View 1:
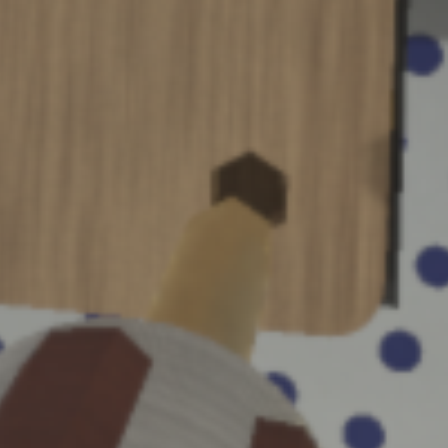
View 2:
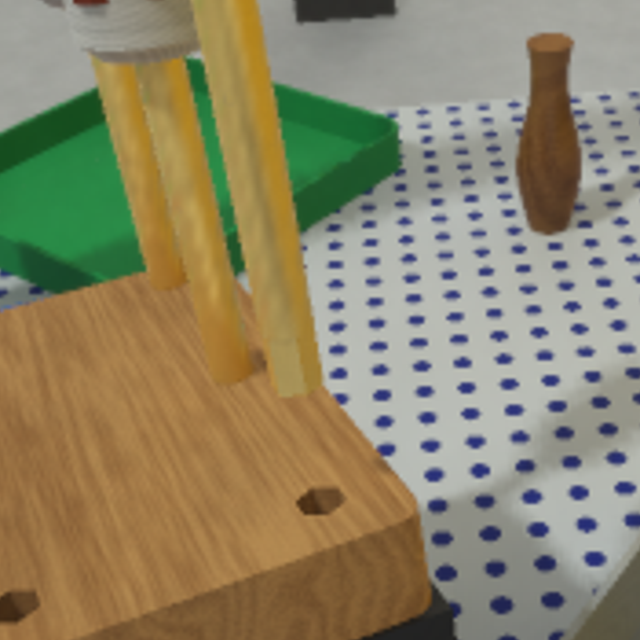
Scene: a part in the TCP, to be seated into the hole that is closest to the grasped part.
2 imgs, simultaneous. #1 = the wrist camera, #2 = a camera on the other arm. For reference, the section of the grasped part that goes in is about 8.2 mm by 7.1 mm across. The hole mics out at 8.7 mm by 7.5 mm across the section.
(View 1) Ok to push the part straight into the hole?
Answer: Yes. It's lined up and straight, so push it straight in.
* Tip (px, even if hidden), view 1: (230, 242)
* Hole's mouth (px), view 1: (248, 195)
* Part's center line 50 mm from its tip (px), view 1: (169, 419)
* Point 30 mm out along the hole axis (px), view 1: (221, 266)
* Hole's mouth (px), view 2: (321, 500)
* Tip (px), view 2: (298, 386)
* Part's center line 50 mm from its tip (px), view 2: (232, 43)
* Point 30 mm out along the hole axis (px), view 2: (287, 332)
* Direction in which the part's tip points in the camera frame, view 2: [0.09, 0.82, 0.57]
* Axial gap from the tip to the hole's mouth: 21 mm
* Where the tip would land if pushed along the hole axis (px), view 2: (321, 500)
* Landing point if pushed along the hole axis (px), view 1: (248, 195)
